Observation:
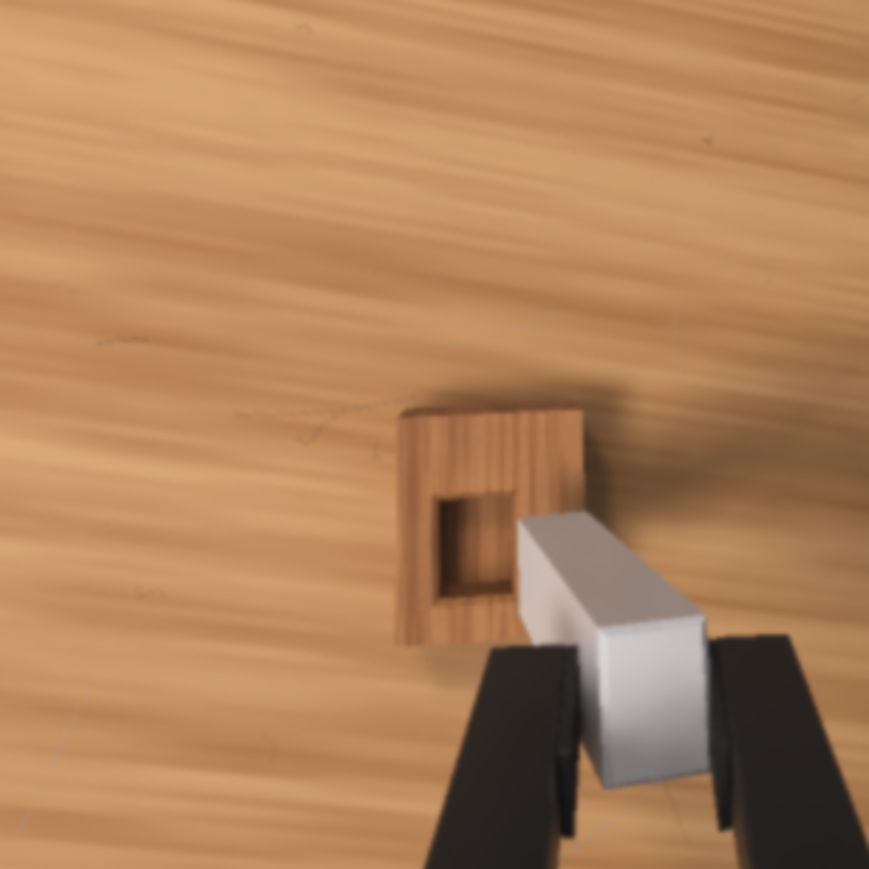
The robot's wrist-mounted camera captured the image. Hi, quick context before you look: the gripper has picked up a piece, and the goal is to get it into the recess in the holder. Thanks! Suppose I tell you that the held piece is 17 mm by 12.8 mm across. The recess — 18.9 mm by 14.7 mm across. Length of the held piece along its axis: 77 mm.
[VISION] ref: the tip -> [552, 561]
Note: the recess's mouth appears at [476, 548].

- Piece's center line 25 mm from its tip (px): [576, 593]
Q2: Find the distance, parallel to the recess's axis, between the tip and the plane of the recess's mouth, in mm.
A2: Can't tell exactly when looking along the axis: probably 9 to 32 mm. A side view would help.
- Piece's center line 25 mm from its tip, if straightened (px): [563, 596]
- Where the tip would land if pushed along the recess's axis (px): [546, 542]
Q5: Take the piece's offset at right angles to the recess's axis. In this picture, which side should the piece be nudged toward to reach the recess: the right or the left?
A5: It should be nudged toward the left.
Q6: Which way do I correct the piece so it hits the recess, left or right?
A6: left
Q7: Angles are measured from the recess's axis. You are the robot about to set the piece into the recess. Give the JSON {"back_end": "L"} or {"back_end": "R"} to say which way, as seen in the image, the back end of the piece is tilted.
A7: {"back_end": "R"}
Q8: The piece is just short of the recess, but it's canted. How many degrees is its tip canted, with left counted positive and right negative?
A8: +4.9°
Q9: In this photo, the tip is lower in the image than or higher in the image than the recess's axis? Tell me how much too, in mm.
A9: 0.7 mm higher
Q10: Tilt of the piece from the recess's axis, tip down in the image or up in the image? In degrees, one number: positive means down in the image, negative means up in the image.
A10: 0.8
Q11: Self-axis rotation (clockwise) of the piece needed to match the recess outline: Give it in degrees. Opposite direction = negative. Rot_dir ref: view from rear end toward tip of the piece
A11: 1.0
